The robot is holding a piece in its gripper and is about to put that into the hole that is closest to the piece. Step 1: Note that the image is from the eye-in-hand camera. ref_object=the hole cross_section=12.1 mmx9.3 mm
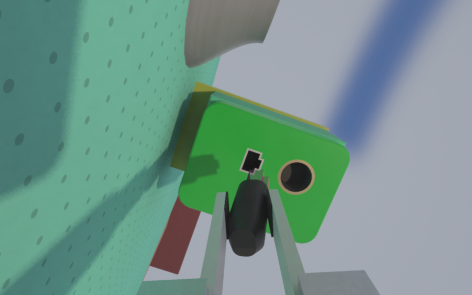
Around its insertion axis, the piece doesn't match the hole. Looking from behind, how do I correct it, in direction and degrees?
Clockwise by 23°
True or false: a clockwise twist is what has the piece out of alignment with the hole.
False
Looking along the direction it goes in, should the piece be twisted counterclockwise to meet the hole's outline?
No.
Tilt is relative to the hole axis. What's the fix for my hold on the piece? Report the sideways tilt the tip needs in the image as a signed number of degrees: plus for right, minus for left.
-10°
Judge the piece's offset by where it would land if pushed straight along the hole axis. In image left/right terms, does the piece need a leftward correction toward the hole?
Yes
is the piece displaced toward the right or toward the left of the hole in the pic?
toward the right
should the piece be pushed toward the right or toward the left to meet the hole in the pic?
toward the left
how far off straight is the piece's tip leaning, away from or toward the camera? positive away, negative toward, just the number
-6°
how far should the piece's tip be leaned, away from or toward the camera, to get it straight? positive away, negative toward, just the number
+6°
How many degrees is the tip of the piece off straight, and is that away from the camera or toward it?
6°, toward the camera
